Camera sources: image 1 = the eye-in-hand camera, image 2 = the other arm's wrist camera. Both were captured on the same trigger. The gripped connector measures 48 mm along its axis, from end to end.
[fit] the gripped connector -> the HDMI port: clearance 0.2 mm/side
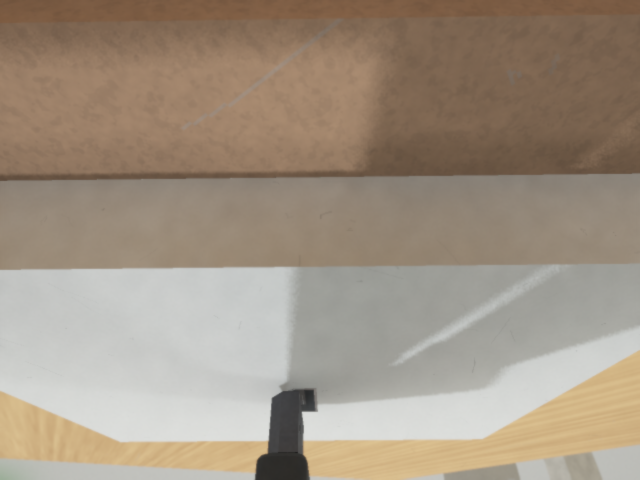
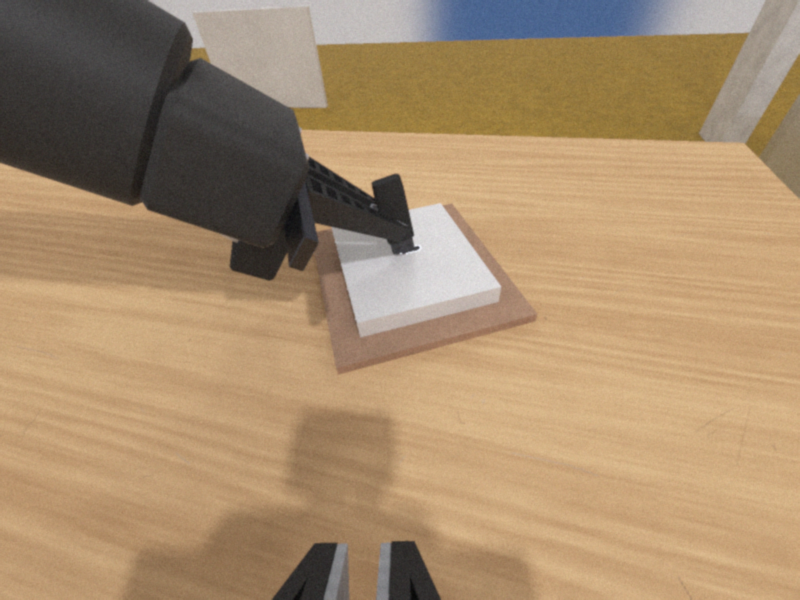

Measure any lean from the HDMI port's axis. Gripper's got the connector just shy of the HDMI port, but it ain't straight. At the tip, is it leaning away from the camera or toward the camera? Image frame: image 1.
Away
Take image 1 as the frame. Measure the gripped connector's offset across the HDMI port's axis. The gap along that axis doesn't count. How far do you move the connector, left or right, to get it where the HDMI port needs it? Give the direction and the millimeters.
2.2 mm right
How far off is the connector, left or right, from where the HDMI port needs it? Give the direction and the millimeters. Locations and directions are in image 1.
2.2 mm left
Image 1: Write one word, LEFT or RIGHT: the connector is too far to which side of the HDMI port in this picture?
LEFT
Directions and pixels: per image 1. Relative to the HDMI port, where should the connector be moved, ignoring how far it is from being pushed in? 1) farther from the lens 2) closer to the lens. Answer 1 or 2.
1
